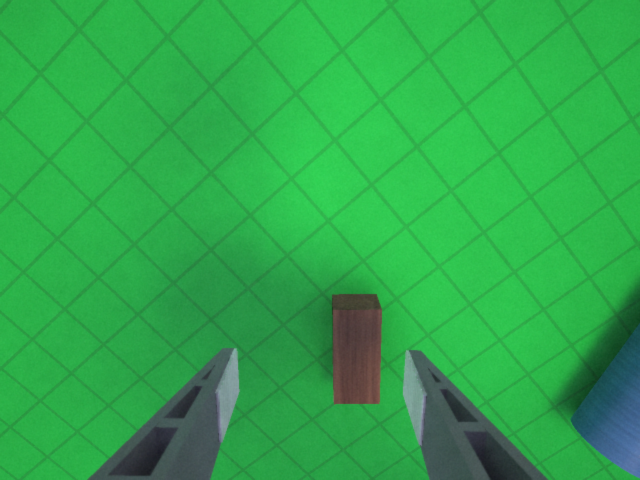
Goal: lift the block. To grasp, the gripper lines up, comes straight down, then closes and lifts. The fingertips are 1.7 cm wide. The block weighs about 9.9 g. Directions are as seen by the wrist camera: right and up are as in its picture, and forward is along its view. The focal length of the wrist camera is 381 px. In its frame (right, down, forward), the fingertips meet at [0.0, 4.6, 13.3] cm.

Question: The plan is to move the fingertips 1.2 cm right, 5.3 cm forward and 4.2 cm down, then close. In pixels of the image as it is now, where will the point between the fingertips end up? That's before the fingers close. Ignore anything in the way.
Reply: [344, 419]

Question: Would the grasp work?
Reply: No.
